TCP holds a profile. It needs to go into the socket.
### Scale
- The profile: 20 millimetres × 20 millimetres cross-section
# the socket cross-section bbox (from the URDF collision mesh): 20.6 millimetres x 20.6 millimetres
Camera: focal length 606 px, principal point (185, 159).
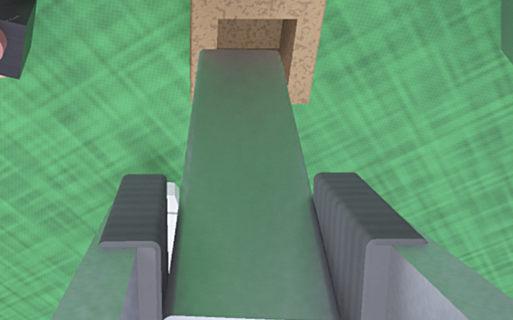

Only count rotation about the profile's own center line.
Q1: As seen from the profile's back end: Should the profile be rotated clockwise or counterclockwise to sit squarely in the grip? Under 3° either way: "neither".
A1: neither

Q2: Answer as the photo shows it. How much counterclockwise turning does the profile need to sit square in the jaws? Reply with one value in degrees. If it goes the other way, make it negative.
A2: 0

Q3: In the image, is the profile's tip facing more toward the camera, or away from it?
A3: Away
